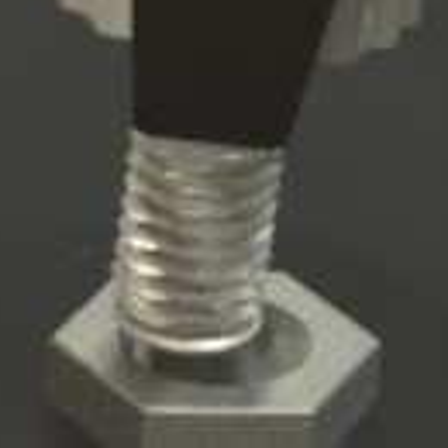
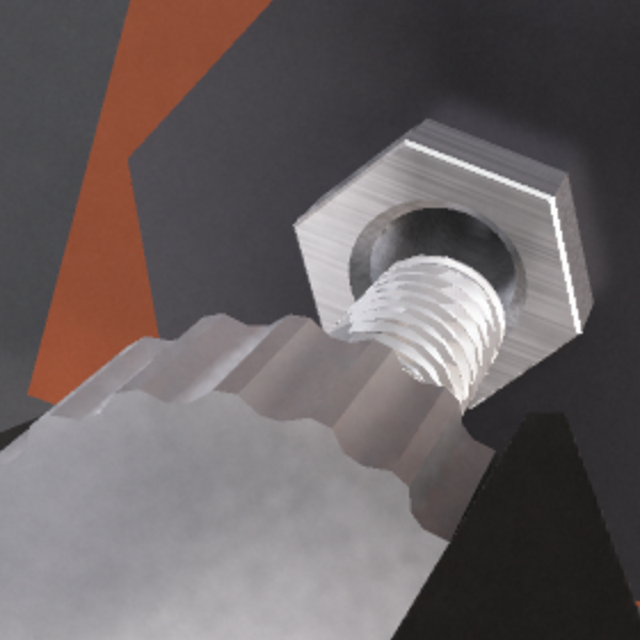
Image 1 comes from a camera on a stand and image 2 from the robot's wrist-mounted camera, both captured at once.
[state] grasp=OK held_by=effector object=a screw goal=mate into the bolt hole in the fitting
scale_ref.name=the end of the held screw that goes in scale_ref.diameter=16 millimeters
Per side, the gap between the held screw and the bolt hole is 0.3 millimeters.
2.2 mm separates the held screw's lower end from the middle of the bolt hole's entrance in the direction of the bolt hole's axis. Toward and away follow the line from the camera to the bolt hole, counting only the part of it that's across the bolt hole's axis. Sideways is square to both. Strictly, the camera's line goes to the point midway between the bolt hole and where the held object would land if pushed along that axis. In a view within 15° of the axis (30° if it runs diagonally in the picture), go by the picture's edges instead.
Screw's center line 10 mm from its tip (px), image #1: (195, 231)
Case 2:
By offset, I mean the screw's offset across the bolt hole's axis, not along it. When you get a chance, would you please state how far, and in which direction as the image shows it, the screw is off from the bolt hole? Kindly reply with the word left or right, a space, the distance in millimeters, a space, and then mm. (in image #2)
right 2.2 mm
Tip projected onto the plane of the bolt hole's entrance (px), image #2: (443, 308)
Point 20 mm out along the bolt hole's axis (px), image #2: (371, 378)
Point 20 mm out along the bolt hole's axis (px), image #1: (229, 163)
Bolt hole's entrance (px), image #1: (215, 337)
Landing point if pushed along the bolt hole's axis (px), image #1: (182, 337)
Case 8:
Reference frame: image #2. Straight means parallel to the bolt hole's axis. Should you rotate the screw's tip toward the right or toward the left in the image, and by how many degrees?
Toward the left, 2°
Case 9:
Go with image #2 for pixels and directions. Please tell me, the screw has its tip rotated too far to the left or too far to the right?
Too far to the right.
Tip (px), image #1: (184, 317)
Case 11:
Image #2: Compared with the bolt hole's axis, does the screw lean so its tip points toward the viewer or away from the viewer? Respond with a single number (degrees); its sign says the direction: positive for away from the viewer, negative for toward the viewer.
+3
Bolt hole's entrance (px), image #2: (438, 281)
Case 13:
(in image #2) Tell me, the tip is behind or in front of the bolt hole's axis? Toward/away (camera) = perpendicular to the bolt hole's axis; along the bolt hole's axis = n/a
Behind
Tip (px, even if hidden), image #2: (437, 317)
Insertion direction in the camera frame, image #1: [-0.08, 0.93, 0.36]
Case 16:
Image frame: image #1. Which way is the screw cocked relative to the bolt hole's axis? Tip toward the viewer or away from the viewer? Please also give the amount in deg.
0°
